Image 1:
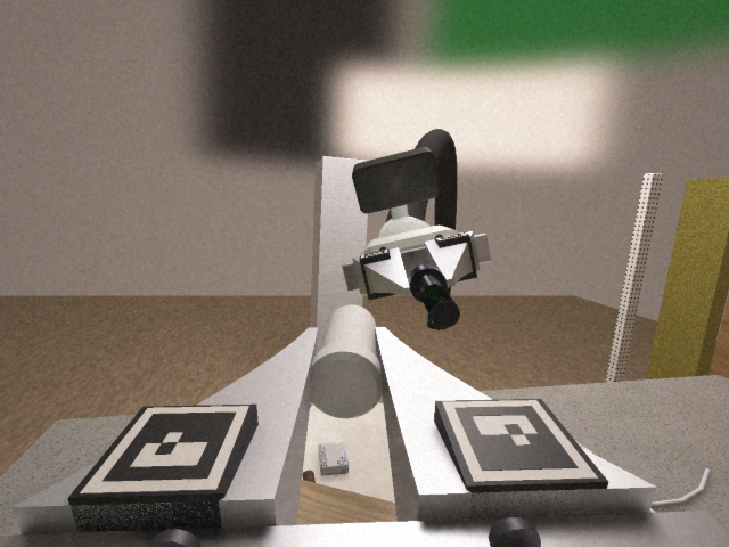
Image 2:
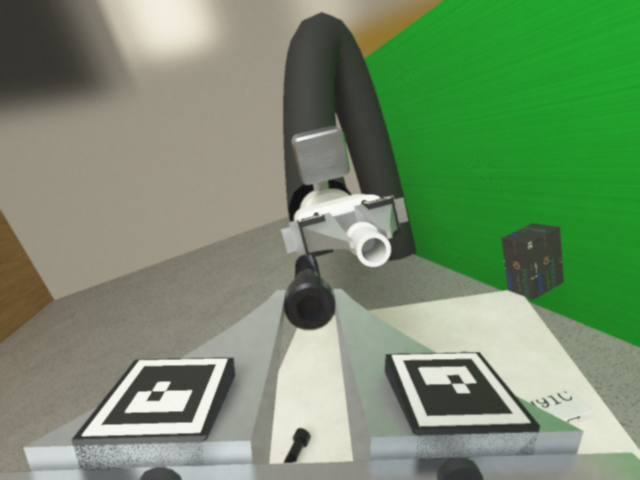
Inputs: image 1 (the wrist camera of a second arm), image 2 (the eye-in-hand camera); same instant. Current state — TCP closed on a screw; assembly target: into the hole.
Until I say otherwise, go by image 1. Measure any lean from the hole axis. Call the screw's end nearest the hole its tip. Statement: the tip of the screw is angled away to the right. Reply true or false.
true
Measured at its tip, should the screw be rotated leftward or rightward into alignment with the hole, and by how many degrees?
Leftward, 2°
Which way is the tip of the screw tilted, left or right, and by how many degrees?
Right, 2 degrees
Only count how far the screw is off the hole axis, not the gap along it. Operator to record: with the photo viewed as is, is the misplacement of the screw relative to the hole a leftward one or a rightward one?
Rightward
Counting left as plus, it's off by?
-30.4 mm
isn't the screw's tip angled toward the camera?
yes
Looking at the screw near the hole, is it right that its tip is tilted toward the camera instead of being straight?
Yes
